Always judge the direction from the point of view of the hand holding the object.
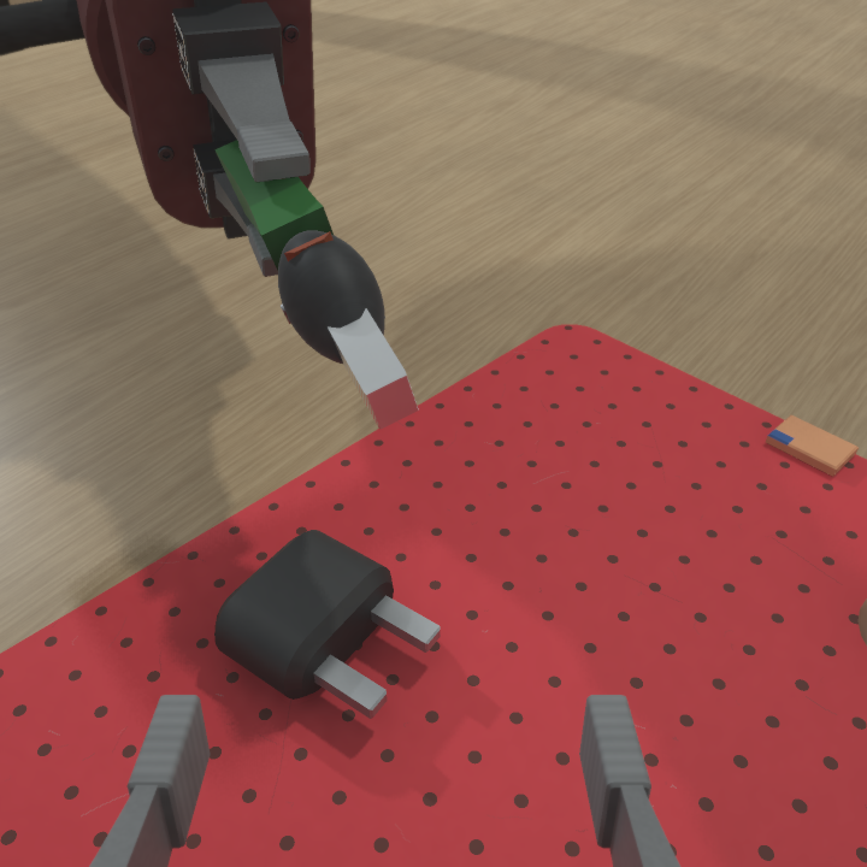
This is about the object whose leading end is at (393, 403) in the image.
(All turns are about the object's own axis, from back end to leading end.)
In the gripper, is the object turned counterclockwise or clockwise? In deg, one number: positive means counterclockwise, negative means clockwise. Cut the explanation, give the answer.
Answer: -17
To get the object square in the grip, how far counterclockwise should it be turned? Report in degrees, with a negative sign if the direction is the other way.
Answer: 17
